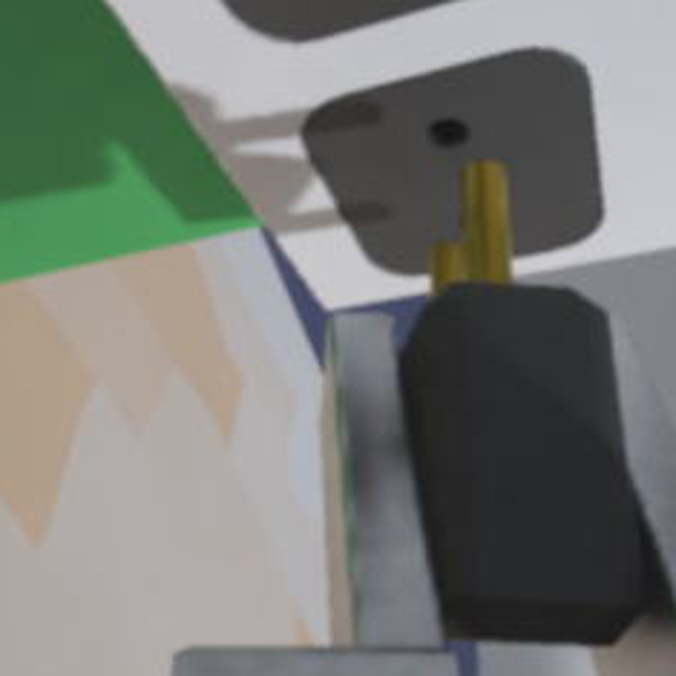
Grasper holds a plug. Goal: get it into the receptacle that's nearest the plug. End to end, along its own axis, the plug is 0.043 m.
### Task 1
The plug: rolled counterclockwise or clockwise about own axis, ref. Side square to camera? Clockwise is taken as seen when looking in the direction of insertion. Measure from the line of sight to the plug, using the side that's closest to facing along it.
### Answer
Clockwise
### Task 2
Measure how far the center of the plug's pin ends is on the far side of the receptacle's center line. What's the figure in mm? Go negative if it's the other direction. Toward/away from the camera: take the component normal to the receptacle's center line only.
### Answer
-5.0
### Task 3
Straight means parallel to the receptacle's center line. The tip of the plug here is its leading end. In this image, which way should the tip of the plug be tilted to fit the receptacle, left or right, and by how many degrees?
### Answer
Left, 5 degrees
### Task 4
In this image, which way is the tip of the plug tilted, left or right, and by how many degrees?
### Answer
Right, 5 degrees
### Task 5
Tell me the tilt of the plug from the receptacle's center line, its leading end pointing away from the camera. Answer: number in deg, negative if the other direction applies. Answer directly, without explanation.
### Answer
-7
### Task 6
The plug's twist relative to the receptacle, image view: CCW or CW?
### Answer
CW
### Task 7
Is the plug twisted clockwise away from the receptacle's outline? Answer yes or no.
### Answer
Yes
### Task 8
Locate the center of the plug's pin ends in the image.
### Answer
(462, 211)
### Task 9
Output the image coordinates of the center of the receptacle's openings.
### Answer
(461, 183)
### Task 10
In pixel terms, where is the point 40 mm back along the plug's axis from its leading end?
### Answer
(482, 599)
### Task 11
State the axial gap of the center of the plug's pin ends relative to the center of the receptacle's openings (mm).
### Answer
7.7 mm
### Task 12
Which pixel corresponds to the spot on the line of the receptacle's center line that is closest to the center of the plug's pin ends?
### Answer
(469, 234)
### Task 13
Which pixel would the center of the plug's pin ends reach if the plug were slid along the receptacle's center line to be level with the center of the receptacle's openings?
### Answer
(455, 158)
